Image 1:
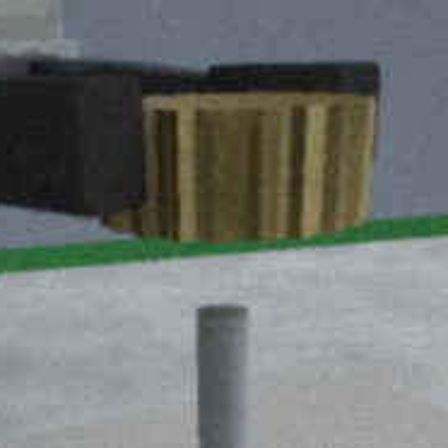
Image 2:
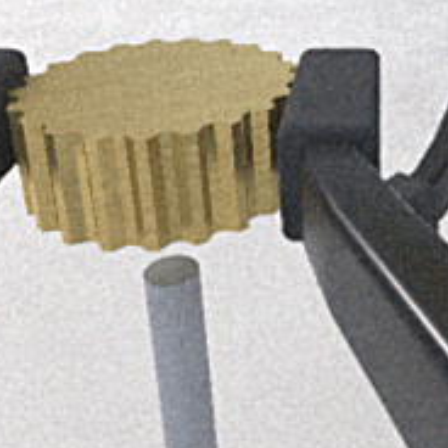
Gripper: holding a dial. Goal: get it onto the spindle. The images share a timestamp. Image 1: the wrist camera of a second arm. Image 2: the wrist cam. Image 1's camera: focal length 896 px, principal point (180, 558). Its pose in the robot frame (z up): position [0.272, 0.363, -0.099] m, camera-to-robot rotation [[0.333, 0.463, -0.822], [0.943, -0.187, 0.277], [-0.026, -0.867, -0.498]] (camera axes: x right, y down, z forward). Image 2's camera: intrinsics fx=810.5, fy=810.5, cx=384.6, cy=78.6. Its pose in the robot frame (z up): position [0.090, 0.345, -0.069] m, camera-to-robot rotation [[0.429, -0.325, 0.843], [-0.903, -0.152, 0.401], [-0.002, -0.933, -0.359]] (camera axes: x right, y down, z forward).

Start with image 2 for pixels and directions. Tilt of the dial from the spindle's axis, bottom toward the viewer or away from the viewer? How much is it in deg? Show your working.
If it were straight, the dial would be seen about 63° from end-on
It's seen about 63° from end-on
Its rear end leans 63 - 63 = 0°
=> 0°

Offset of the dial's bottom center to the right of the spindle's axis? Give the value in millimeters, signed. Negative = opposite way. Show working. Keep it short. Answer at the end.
Bottom at (170, 178), spindle at (171, 270)
Gap along the axis ≈ 12.3 mm
Pushed straight on, it lands at (179, 261)
Its miss has a component of 8.8 px to the right
Scale that way ≈ 7.95 px/mm
Offset = 8.8 / 7.95 = 1.1 mm
=> 1.1

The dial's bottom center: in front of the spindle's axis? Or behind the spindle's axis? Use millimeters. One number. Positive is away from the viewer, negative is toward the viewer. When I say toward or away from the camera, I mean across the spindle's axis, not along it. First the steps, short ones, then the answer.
Image 2: bottom at (170, 178), spindle at (171, 270)
Image 1: bottom at (231, 217), spindle at (222, 310)
Let g be the gap along the axis, d the offset away from image 2's camera, and s the offset to the right in image 2
s ≈ 1.1 mm
In image 2 it looks 11.3 mm out along the axis: 0.84 g + 0.55 d = 11.3
In image 1 it looks 1.1 mm across the axis (right is positive): 0.9 d - 0.44 s = 1.1
Solving: g = 12.3 mm, d = 1.8 mm
=> 1.8

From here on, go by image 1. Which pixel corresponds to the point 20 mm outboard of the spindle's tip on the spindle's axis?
(222, 149)

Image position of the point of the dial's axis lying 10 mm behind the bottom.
(231, 130)

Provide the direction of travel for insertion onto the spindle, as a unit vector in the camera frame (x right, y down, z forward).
[0.03, 0.87, 0.50]

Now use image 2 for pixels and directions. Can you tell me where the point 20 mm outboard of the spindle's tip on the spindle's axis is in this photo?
(155, 129)

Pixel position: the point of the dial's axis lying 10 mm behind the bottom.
(162, 105)

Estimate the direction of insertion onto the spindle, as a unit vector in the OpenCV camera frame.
[0.00, 0.93, 0.36]

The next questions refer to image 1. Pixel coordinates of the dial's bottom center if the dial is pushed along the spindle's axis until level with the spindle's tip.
(231, 314)

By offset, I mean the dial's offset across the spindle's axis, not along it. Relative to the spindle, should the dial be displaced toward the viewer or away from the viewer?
Away from the viewer

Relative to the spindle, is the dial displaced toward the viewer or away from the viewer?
Toward the viewer

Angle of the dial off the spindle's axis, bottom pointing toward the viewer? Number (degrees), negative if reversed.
0

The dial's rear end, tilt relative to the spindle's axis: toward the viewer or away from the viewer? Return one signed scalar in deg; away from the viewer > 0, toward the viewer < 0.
0

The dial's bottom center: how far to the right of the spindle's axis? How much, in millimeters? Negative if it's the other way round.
1.1

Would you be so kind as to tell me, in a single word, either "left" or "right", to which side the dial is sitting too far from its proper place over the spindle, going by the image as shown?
right
